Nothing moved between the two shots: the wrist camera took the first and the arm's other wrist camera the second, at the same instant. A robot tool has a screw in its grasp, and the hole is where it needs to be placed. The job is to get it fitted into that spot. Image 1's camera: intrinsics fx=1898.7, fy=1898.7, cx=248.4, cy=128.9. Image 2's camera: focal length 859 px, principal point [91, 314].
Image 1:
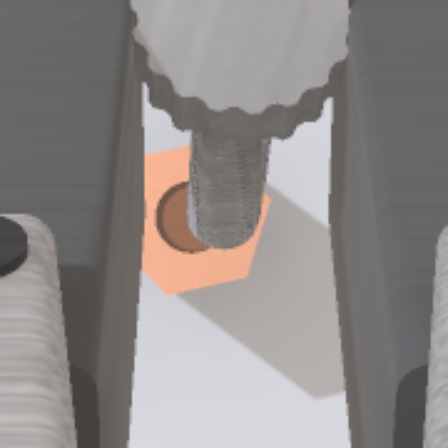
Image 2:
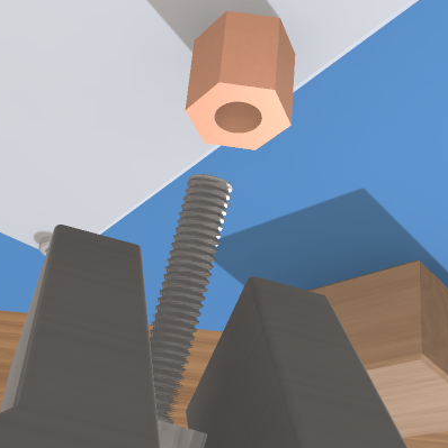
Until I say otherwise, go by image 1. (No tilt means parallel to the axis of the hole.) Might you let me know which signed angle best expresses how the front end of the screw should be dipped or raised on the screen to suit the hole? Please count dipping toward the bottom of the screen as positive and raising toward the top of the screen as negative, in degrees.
-21°
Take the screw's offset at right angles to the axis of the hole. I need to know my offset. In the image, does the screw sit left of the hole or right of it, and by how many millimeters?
Right of it, 2 mm
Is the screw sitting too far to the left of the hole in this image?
No
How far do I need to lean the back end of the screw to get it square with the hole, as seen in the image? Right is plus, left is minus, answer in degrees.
-2°
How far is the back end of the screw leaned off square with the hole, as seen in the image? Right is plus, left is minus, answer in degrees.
2°
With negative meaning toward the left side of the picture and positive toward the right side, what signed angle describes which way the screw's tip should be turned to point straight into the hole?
+2°
